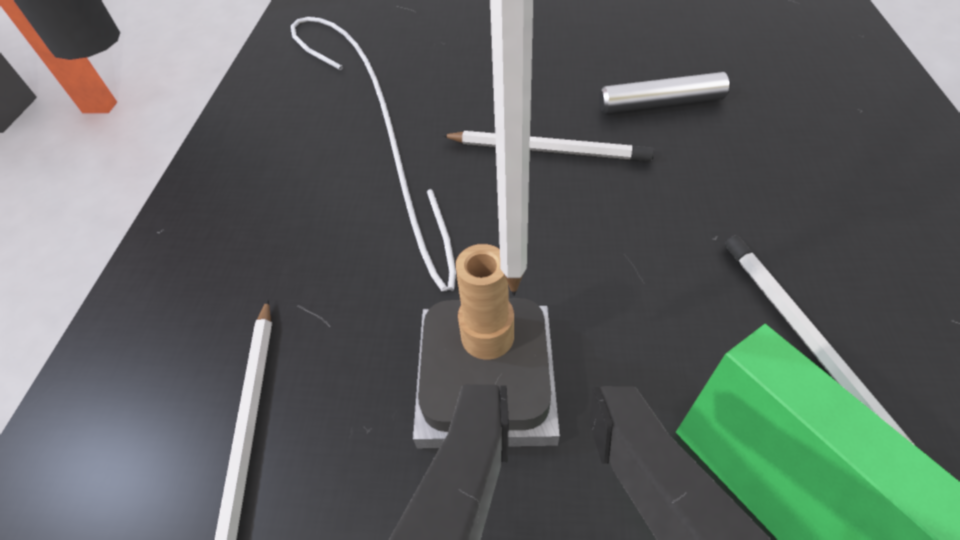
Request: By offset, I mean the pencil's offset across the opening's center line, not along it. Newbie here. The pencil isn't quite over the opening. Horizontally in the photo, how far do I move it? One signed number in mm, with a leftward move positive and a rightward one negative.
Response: +10.5 mm
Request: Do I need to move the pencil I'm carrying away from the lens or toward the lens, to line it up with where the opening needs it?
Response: I need to move it away from the lens.
